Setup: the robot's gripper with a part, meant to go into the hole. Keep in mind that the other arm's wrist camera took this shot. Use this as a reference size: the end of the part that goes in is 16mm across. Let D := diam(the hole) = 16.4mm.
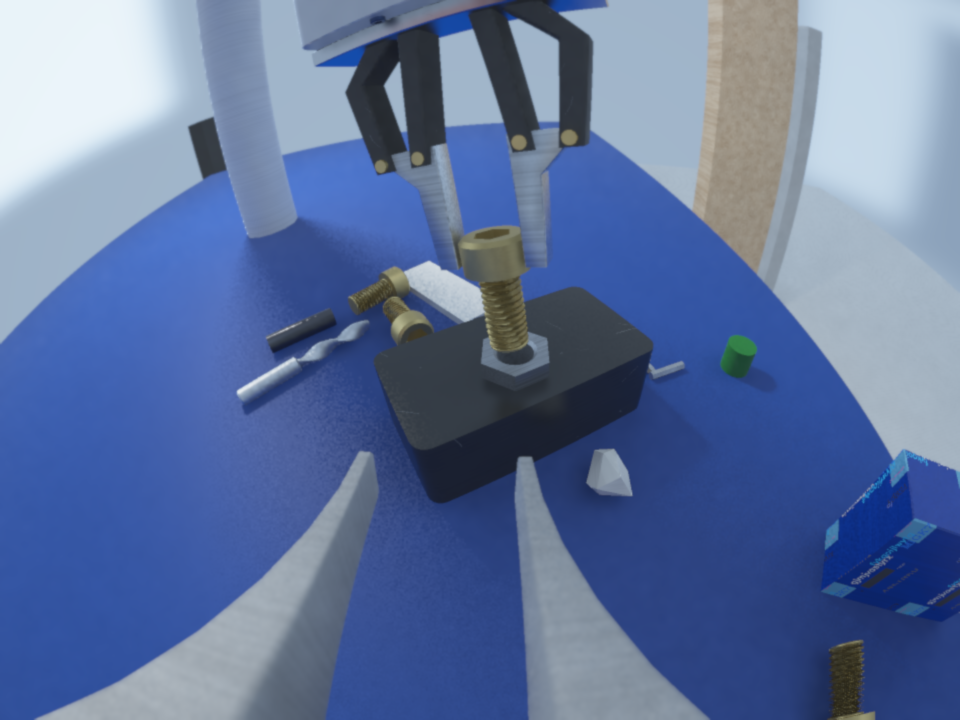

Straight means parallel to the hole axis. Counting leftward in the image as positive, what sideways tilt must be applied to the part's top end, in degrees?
-6°
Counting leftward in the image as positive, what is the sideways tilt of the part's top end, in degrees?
6°
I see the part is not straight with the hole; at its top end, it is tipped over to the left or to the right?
It is tipped to the left.
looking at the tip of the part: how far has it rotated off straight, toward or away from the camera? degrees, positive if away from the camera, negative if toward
-9°
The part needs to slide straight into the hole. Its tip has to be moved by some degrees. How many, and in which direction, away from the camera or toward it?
9 degrees, away from the camera.
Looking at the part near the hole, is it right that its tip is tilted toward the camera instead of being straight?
Yes
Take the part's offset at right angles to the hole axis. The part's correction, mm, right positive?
2 mm
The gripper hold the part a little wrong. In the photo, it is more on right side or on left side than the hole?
Left side
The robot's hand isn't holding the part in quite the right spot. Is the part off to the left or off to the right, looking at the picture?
It's off to the left.
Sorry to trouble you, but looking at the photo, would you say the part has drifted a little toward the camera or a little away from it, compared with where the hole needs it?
toward
